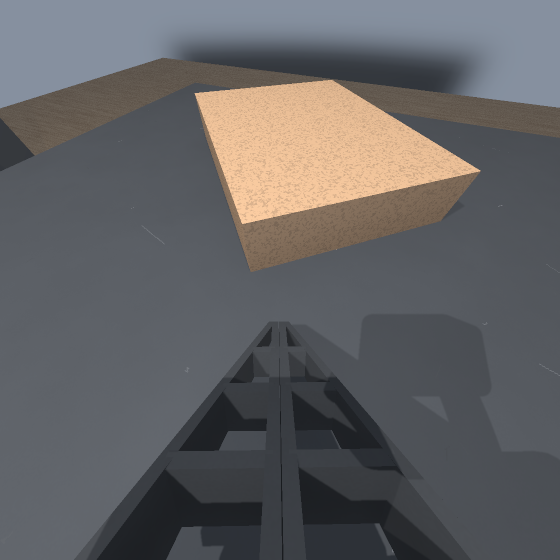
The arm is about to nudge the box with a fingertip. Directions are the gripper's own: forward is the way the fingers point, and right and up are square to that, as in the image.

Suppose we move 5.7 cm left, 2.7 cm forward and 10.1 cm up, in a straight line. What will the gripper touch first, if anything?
Nothing

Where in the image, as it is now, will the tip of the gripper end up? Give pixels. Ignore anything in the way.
[150, 101]
